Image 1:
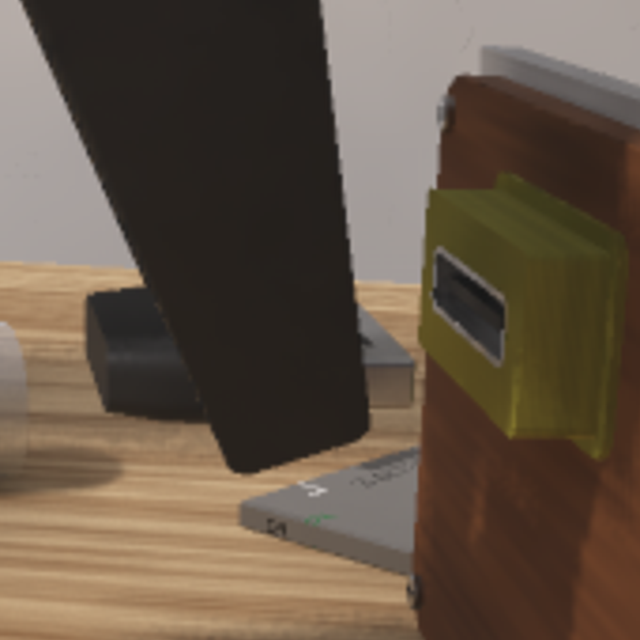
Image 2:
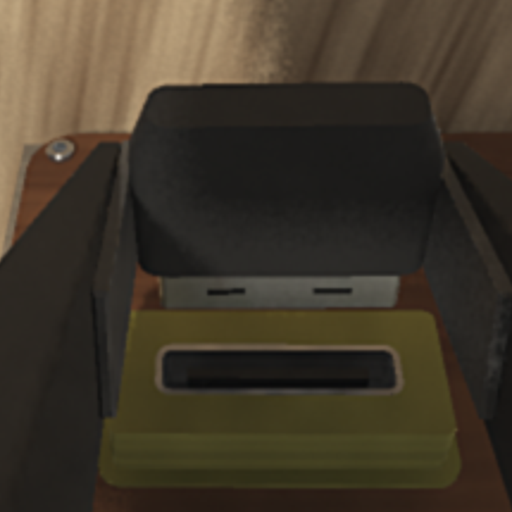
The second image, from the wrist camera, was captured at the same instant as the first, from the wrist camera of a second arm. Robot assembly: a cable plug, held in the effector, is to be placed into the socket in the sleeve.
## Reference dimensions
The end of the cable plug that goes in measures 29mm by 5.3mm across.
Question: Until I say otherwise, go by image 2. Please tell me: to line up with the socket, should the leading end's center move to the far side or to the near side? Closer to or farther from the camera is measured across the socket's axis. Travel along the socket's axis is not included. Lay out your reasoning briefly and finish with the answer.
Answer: Image 2: leading end at (277, 292), socket at (278, 369)
Image 1: leading end at (383, 352), socket at (467, 303)
Let g be the gap along the axis, d the offset away from image 2's camera, and s the offset to the right in image 2
s ≈ -0.9 mm
In image 2 it looks 9.3 mm out along the axis: 0.56 g + 0.83 d + 0.01 s = 9.3
In image 1 it looks 8.8 mm out along the axis: 0.97 g + 0.08 d + 0.24 s = 8.8
Solving: g = 8.9 mm, d = 5.2 mm
=> near side

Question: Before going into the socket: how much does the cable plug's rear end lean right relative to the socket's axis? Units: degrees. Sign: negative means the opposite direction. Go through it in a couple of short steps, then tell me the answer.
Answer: Leading end at (277, 292)
30 mm back along its center line: (287, 108)
If it were straight, that would be at (290, 108)
The difference has a component of 3.5 px left
At about 9.77 px/mm, that's 3.5 / 9.77 = 0.4 mm
Its rear end leans asin(0.4 / 30) = 1° that way, so its leading end points right
=> -1

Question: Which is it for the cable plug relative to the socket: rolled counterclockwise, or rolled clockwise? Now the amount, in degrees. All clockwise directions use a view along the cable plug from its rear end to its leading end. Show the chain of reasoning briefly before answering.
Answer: Across its leading end, its midline runs from (161, 293) to (394, 291)
Matched to the socket, that would run from (161, 293) to (394, 291)
So it's rolled about 0°
=> 0°

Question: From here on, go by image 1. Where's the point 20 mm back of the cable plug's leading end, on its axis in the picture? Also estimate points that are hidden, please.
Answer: (196, 350)

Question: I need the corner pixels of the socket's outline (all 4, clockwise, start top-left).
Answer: (436, 250), (505, 304), (501, 363), (433, 301)

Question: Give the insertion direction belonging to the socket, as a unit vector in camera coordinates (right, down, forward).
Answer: [0.99, 0.01, 0.13]

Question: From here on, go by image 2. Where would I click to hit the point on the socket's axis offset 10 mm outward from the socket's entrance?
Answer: (282, 321)

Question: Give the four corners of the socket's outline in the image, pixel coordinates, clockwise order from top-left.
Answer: (162, 349), (391, 350), (398, 389), (161, 388)

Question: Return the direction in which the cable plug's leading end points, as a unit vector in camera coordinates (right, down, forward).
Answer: [0.02, 0.72, 0.70]

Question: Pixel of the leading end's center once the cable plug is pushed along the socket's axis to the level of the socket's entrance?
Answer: (274, 334)

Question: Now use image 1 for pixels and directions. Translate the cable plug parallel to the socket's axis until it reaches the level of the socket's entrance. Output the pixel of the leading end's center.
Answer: (464, 352)
